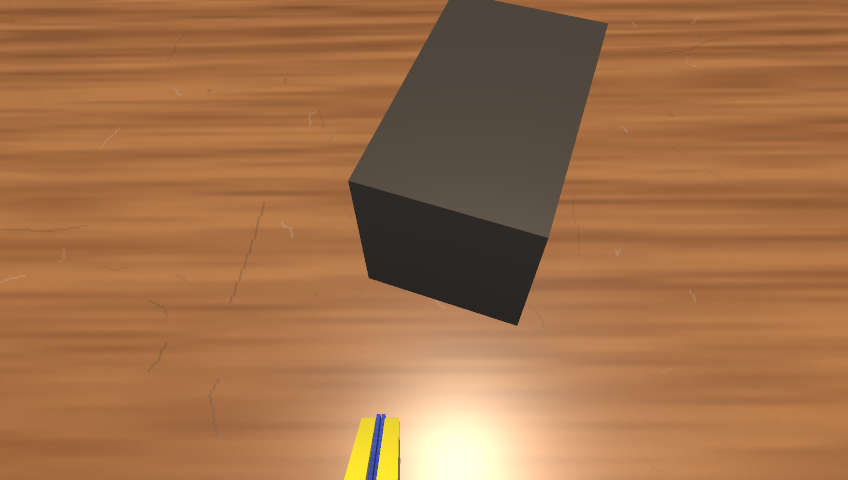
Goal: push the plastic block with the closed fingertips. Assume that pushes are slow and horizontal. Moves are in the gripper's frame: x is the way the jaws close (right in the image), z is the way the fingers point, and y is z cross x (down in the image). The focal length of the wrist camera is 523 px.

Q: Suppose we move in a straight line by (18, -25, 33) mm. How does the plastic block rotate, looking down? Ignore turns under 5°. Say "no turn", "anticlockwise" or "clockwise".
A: no turn

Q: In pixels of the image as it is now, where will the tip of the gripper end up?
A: (460, 258)

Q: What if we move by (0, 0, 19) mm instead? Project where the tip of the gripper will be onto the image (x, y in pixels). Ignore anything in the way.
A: (388, 377)

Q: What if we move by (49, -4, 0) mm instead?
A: (619, 416)
